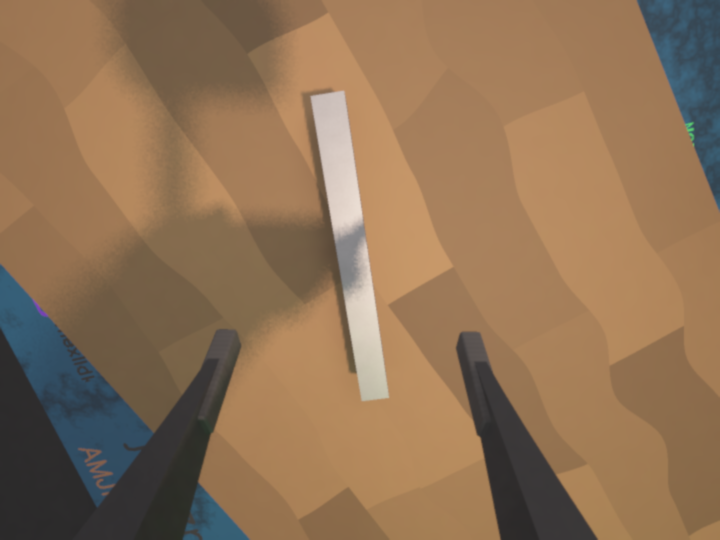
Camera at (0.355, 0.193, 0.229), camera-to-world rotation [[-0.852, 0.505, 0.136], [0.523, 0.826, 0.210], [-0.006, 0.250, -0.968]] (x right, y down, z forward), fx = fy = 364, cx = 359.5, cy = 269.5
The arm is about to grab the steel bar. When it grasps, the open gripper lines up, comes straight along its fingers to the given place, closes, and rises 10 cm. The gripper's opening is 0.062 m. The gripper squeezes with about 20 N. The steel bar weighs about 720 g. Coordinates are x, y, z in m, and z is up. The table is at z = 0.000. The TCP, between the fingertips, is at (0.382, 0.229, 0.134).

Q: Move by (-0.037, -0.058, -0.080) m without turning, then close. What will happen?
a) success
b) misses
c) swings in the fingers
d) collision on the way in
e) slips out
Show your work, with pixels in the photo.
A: Open fingertips: (287, 120) and (425, 122)
Their height above the table: 0.054 m
Way in: clear.
Between the pads: nothing. They close 0.024 m short of it.
Answer: b
